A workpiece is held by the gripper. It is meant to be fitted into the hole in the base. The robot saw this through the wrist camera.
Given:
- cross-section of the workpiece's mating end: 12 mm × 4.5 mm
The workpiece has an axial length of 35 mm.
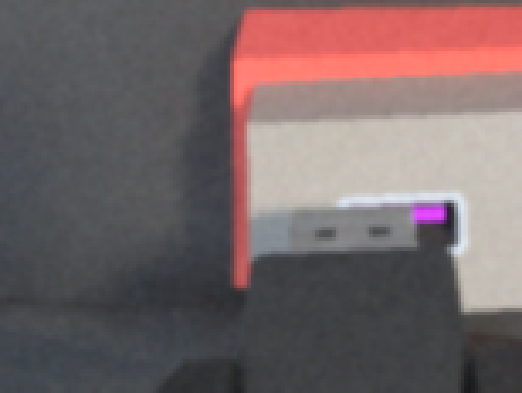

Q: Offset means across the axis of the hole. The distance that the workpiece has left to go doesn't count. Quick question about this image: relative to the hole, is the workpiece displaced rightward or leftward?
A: It's displaced leftward.

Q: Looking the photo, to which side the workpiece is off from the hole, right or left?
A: Left

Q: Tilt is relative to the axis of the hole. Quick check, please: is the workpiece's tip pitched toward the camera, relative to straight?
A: Yes

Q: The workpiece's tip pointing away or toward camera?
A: toward

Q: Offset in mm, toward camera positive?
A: 7 mm

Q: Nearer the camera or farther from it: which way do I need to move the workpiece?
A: Farther from it.

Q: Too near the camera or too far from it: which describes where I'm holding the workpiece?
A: Too near the camera.
